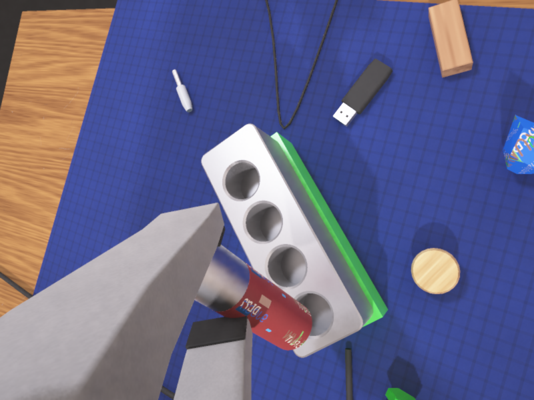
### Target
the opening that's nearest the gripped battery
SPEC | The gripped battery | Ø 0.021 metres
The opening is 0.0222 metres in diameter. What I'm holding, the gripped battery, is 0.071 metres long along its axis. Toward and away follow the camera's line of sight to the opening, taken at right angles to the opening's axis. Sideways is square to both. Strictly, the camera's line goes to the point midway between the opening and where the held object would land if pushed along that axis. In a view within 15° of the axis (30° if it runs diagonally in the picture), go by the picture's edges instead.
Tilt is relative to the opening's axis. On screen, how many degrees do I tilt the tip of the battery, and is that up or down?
31°, up

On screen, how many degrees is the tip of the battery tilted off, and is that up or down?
31°, down

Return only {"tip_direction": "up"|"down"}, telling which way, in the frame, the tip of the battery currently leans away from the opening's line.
{"tip_direction": "down"}

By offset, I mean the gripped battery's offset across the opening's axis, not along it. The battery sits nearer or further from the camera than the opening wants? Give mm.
Nearer, 0.9 mm.
